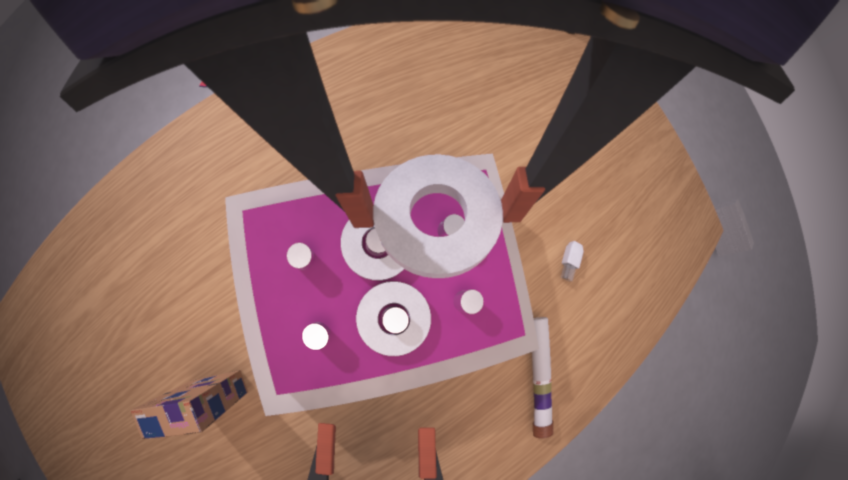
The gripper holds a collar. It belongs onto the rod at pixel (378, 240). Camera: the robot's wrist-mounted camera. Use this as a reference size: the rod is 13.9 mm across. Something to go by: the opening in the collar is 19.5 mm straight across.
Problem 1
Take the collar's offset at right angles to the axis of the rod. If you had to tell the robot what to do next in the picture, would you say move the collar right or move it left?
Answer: I'd say move it left.
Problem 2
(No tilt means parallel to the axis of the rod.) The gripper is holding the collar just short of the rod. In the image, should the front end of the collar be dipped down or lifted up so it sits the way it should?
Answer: up
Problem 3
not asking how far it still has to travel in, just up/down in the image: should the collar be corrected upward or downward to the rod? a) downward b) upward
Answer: b
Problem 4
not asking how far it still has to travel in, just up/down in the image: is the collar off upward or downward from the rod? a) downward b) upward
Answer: a
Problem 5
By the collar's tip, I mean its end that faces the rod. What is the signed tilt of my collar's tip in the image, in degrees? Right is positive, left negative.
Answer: 11°
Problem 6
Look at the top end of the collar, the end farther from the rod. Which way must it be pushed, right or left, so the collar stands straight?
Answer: Right
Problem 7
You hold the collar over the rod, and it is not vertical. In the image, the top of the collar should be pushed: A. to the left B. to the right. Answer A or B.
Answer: B
